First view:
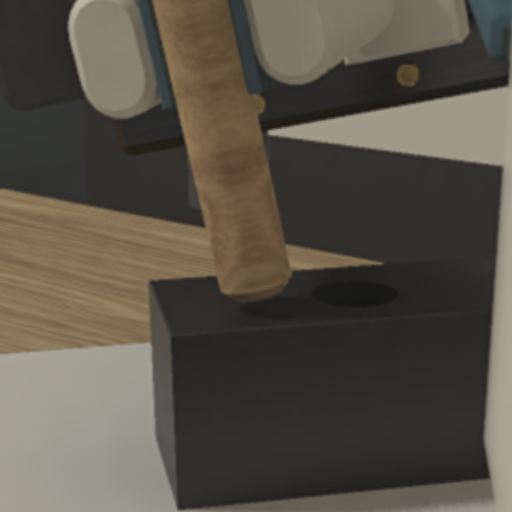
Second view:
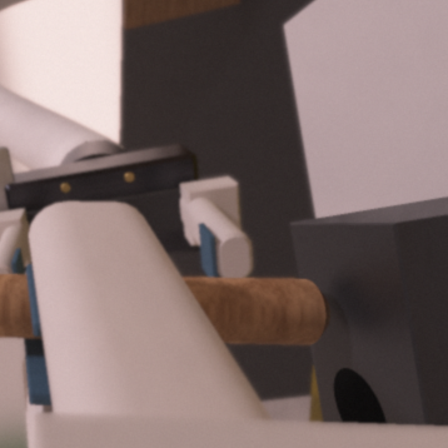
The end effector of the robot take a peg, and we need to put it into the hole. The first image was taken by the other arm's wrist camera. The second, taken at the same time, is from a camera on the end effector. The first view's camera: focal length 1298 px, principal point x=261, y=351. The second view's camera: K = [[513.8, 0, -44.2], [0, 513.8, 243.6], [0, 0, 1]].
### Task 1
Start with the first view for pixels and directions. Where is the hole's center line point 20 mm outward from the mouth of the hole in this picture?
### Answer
x=356, y=175
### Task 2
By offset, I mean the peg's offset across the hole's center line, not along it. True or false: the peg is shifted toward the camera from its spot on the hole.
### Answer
True
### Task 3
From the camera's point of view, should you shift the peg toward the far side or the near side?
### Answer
The far side
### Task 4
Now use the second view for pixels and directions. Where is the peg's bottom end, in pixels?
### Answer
x=316, y=311
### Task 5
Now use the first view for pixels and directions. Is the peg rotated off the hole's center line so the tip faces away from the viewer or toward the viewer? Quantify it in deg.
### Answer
3° toward
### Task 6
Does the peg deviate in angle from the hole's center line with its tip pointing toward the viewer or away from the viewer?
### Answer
toward
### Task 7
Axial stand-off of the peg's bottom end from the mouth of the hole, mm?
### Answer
2.4 mm
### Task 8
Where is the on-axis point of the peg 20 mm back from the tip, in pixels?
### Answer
x=231, y=173
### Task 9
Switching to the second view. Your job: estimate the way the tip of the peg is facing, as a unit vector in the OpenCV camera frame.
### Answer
[1.00, 0.01, -0.06]
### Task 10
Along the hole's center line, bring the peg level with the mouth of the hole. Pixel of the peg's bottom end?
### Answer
x=330, y=309
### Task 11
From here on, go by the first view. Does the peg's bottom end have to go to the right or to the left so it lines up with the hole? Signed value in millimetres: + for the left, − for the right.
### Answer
-15.8
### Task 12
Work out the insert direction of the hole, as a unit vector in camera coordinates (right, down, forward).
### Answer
[0.01, 0.94, 0.34]
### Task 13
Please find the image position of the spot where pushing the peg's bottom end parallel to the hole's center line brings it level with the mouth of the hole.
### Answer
x=259, y=307
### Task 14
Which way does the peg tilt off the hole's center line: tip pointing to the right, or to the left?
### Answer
right
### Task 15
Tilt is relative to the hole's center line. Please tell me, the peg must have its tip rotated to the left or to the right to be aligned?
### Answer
To the left.
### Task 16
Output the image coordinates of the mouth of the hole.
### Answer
x=355, y=293
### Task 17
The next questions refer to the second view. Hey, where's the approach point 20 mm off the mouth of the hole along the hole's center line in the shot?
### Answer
x=235, y=424
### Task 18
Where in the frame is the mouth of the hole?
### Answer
x=358, y=411
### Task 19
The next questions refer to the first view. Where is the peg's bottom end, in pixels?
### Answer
x=258, y=294
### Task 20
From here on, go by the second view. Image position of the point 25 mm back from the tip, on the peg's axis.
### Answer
x=172, y=309
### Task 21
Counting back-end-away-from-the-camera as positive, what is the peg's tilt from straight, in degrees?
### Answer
-8 degrees
